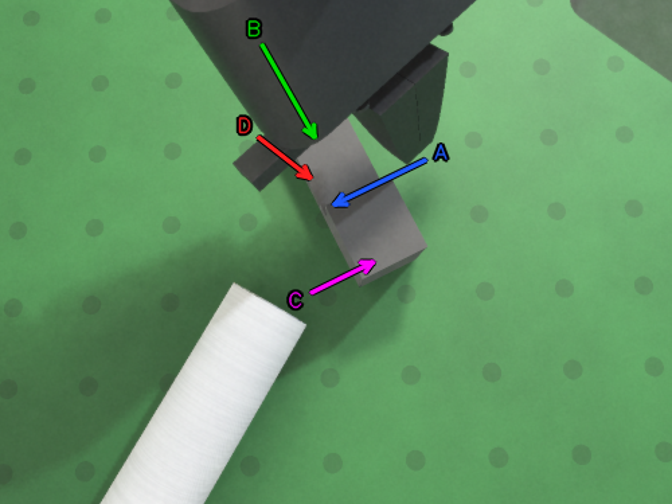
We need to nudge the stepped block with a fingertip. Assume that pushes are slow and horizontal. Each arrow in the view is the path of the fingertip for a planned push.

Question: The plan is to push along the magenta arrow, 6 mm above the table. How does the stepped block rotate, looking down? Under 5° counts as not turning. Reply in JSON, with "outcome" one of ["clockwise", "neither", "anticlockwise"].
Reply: {"outcome": "anticlockwise"}
